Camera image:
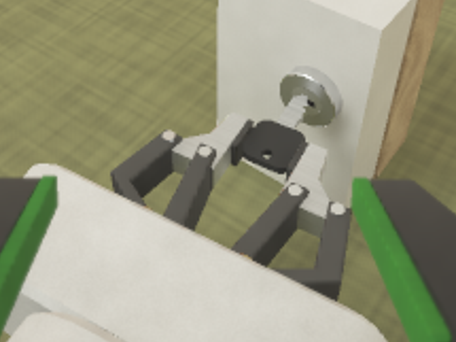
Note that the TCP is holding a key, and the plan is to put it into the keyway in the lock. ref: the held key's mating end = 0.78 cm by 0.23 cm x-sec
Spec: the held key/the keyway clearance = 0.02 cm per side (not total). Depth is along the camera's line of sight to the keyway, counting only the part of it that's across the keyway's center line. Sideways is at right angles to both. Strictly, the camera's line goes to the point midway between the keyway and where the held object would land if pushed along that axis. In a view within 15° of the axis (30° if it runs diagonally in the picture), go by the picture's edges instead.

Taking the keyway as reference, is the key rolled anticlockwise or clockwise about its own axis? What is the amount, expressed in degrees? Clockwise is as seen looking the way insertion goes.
Can't tell exactly from this view: probably between 25° clockwise and 14° anticlockwise. A closer look or another angle would help.

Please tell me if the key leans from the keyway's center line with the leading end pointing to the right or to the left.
left

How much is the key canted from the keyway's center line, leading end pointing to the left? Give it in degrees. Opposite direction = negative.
8

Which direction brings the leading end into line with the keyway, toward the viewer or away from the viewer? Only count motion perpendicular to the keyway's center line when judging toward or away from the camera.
away

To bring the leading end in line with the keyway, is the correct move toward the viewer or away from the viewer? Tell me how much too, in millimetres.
3.2 mm away
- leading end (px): [305, 97]
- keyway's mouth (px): [306, 101]
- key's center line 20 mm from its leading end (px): [283, 130]
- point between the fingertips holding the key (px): [277, 141]
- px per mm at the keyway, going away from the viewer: 1.6
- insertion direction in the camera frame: [0.62, -0.52, 0.58]
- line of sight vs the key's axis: 48°
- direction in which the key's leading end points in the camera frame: [0.51, -0.59, 0.63]
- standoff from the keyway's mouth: 1.7 mm
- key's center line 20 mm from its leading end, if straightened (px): [277, 127]
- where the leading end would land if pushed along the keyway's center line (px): [307, 95]
